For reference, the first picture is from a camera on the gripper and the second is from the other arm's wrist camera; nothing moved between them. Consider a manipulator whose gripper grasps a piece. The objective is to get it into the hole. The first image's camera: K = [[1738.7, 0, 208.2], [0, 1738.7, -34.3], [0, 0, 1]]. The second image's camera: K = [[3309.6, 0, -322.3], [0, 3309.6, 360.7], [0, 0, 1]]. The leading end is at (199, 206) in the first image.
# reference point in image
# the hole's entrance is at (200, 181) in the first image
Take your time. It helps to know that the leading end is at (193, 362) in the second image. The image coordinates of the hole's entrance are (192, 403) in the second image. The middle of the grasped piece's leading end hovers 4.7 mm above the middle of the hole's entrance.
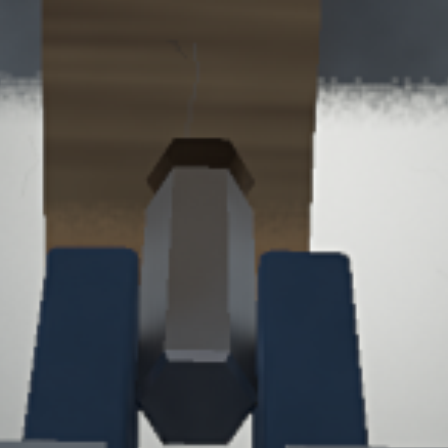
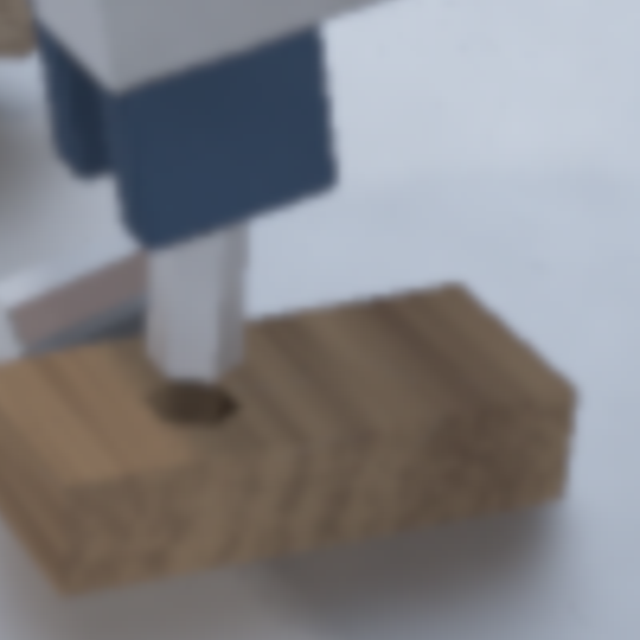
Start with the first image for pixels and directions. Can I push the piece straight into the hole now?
Yes. It's lined up and straight, so slide it straight in.
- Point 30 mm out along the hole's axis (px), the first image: (197, 362)
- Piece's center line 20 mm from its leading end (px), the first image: (197, 326)
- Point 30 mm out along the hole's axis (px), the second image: (208, 133)
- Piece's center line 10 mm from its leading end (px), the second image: (198, 274)
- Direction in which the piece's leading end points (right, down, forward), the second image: [0.02, 0.87, 0.49]
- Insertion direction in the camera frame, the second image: [0.02, 0.87, 0.49]
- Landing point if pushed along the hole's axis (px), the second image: (191, 403)
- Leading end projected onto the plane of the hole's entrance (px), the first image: (200, 182)

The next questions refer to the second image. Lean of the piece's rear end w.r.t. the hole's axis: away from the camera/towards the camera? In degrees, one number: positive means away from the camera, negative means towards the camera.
0
